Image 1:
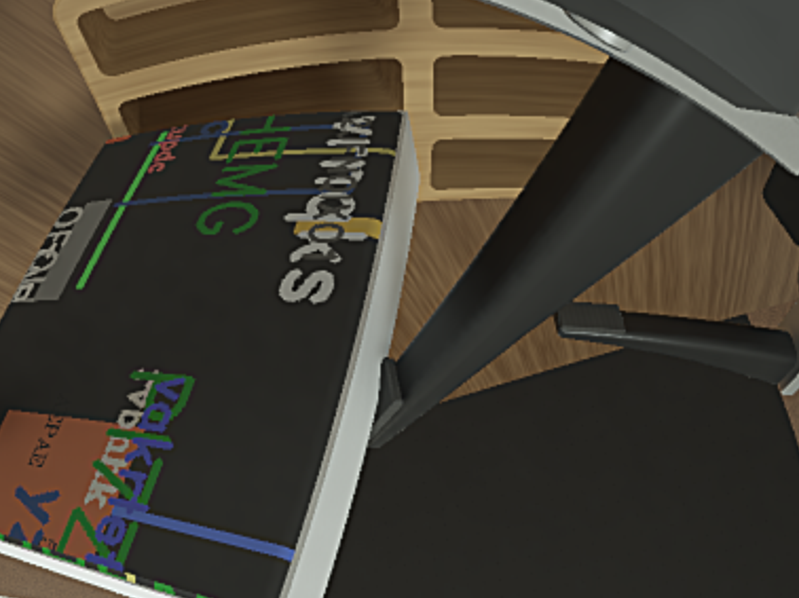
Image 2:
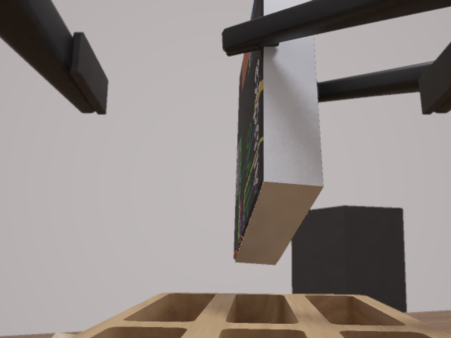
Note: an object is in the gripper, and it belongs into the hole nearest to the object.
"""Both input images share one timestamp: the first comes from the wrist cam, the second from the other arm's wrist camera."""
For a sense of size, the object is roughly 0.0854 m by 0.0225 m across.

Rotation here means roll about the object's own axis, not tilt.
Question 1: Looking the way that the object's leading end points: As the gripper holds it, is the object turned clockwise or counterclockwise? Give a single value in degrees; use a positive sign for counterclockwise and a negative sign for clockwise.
+29

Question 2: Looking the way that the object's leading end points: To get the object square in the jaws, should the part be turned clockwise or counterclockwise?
clockwise
